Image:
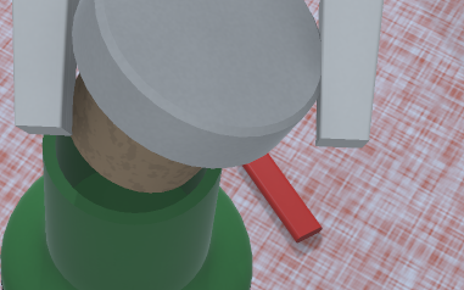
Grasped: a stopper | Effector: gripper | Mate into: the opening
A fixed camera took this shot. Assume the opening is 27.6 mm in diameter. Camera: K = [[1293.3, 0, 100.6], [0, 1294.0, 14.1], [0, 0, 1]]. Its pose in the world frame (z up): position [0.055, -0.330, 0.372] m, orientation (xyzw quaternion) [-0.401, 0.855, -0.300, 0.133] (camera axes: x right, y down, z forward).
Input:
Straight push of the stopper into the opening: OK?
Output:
Not yet. Swing the stopper's top 21° left, pivoting on its leading end. Move the stopper 4.4 mm to the far side. Then slide it straight in.
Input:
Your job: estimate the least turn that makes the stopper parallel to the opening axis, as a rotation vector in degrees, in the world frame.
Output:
[-15, 14, 0]
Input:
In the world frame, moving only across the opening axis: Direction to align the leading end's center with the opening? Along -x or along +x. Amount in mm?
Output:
+x, 3.4 mm
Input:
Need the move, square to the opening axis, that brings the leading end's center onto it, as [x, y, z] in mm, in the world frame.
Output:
[3.4, -2.8, 0.0]
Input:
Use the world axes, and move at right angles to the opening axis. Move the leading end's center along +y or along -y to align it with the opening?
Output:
-y
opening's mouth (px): (133, 144)
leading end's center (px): (136, 125)
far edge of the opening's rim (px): (137, 80)
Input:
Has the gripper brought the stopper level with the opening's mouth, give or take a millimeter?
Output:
no
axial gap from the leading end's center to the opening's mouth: 12.8 mm
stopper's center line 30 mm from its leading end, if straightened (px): (143, 13)
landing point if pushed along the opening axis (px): (134, 165)
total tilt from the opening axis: 21°
